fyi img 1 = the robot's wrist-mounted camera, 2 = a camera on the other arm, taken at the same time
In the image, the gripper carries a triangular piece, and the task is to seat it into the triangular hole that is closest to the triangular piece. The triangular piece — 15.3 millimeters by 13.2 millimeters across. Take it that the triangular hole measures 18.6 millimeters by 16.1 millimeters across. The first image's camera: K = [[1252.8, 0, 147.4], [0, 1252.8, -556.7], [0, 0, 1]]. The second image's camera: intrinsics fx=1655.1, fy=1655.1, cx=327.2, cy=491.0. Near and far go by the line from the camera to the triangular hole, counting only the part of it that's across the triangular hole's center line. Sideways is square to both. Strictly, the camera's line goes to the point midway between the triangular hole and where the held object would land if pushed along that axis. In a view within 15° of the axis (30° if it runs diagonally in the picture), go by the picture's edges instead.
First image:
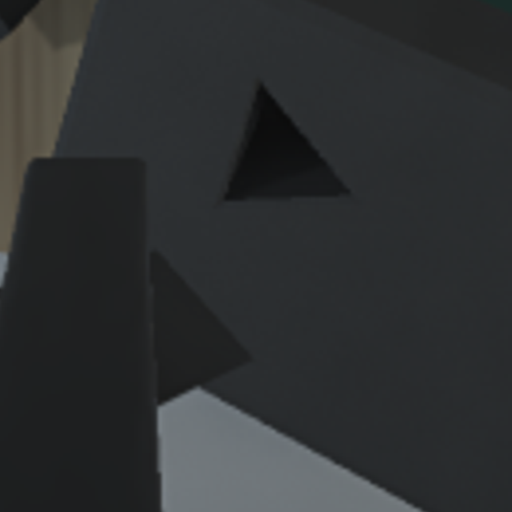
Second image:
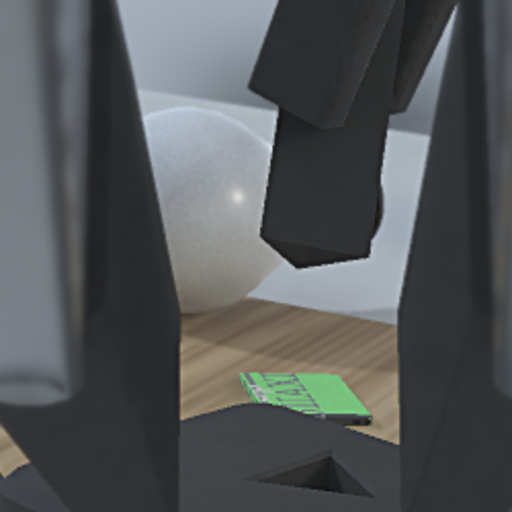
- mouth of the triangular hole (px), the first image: x=276, y=161
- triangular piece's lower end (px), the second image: x=308, y=255
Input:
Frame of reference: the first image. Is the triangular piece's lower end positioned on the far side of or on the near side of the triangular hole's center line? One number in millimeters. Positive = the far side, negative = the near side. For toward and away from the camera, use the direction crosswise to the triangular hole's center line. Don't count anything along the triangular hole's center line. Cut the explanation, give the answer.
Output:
3.6
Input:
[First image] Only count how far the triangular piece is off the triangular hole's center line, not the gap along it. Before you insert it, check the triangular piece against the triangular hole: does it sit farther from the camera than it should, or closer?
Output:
Farther
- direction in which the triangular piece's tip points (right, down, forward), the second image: [-0.14, 0.98, -0.12]
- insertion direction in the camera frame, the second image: [-0.09, 0.93, 0.35]
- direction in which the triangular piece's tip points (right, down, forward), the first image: [0.39, 0.43, 0.81]
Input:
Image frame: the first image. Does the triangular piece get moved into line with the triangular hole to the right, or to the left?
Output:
right
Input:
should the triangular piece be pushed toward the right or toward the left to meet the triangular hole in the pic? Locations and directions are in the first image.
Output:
toward the right
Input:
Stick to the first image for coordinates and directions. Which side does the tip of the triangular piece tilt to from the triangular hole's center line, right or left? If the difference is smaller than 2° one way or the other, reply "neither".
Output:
right
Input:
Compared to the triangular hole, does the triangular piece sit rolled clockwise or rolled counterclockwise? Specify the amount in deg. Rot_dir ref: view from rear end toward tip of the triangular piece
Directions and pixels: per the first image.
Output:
counterclockwise, 16.8°
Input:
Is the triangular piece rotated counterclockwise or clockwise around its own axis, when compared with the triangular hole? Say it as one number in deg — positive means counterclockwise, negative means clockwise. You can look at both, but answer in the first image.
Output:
16.8
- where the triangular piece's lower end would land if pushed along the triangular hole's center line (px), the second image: x=289, y=474
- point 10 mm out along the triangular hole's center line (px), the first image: x=259, y=205
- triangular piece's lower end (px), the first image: x=181, y=337
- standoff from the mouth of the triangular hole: 32.1 mm
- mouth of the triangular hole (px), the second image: x=320, y=475
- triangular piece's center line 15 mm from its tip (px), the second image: x=323, y=150
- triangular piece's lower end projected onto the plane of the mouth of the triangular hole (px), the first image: x=249, y=173
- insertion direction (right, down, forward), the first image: [0.32, -0.03, 0.95]
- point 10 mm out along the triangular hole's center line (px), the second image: x=326, y=409
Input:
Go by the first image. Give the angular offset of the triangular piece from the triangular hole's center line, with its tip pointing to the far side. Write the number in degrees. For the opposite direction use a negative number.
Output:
23.4
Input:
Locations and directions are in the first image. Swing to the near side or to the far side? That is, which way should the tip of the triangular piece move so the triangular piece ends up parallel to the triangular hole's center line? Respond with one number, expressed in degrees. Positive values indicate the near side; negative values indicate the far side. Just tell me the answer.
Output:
23.4
